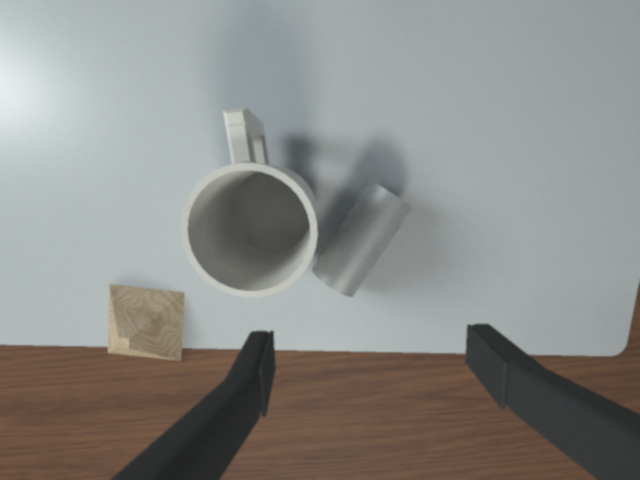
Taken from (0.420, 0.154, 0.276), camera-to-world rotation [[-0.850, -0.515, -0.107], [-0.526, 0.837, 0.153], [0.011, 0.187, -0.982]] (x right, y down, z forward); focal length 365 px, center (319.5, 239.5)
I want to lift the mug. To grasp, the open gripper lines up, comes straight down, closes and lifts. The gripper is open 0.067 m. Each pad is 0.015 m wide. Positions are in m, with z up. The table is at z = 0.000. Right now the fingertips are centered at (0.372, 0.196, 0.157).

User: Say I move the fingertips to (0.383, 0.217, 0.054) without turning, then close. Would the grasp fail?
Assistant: Yes

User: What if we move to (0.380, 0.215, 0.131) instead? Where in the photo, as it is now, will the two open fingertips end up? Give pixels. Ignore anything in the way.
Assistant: (243, 346) and (399, 341)

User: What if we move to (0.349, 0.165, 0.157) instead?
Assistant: (378, 312) and (572, 306)

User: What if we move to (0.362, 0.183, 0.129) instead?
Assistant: (319, 305) and (477, 300)

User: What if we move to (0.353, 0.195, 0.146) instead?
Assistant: (322, 359) and (496, 353)

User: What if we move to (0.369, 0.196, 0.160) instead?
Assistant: (283, 357) and (476, 351)

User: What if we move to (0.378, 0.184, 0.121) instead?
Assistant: (285, 283) and (436, 278)

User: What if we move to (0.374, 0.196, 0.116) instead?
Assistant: (280, 304) and (426, 299)

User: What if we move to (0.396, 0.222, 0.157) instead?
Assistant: (178, 376) and (367, 370)
